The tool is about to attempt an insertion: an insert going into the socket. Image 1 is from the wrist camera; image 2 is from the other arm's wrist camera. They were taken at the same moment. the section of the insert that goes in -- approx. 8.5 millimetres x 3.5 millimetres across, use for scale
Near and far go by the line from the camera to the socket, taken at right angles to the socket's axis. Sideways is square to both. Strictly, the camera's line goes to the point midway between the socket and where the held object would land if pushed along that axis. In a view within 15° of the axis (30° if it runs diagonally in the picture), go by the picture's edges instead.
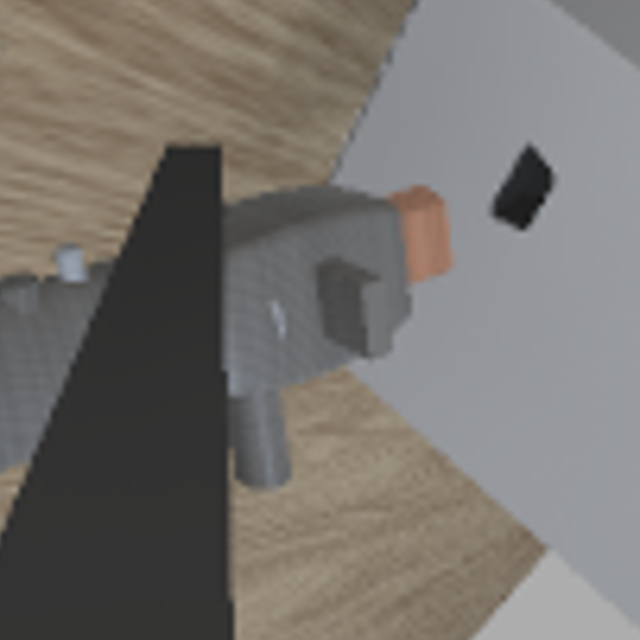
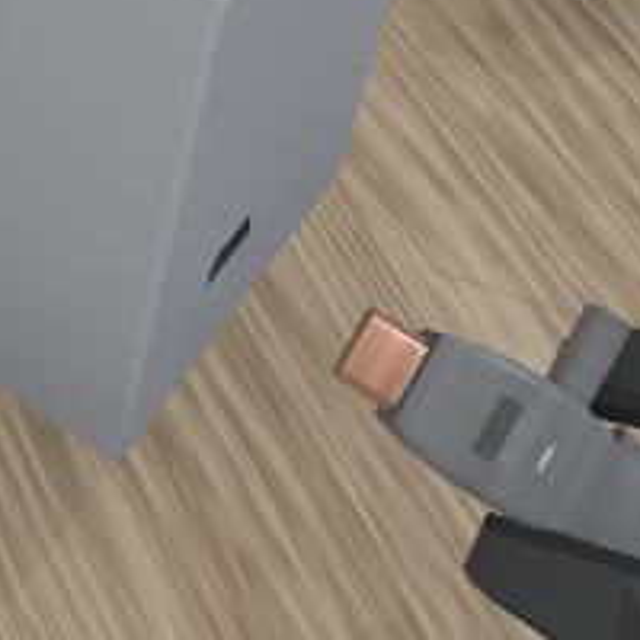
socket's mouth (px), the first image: (524, 191)
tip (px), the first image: (439, 231)
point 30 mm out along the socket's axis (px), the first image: (348, 310)
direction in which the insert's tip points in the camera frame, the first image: [0.86, -0.30, 0.41]
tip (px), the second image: (353, 340)
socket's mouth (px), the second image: (230, 248)
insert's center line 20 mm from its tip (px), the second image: (520, 446)
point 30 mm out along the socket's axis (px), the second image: (488, 399)
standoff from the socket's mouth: 15.9 mm
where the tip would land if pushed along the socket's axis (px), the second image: (221, 262)
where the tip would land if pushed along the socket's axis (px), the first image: (525, 173)

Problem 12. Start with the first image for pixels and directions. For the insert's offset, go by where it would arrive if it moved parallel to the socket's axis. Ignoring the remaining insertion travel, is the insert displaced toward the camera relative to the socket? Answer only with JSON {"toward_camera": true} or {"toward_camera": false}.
{"toward_camera": true}

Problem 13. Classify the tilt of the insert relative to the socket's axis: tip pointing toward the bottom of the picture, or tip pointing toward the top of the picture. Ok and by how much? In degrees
down, 12.1°

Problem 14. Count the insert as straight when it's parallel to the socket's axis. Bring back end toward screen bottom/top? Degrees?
Toward screen bottom, 12.1°

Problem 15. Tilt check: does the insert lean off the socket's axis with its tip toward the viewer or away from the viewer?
toward

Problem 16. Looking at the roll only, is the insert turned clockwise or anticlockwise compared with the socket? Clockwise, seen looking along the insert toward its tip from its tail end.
anticlockwise

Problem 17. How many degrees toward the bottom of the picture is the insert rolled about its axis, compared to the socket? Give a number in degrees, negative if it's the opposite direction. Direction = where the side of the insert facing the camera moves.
-35.6
